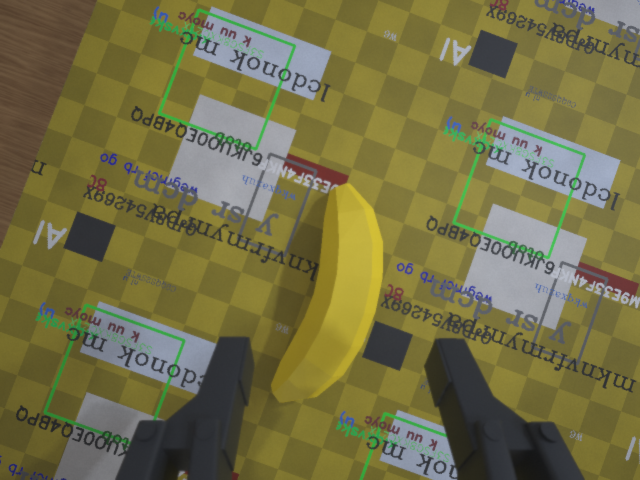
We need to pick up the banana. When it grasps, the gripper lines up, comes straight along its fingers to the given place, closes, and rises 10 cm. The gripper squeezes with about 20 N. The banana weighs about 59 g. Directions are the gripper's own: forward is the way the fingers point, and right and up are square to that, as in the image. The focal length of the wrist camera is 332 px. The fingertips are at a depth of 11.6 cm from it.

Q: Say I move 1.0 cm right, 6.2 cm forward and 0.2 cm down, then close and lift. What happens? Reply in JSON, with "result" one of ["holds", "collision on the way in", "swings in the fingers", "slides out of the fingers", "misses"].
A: {"result": "holds"}

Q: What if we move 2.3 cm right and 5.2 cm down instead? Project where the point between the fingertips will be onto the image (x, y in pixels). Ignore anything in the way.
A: [386, 417]

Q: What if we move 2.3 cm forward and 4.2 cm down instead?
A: [333, 358]

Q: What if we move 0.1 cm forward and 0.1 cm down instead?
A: [340, 350]

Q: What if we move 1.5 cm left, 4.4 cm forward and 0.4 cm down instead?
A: [302, 270]
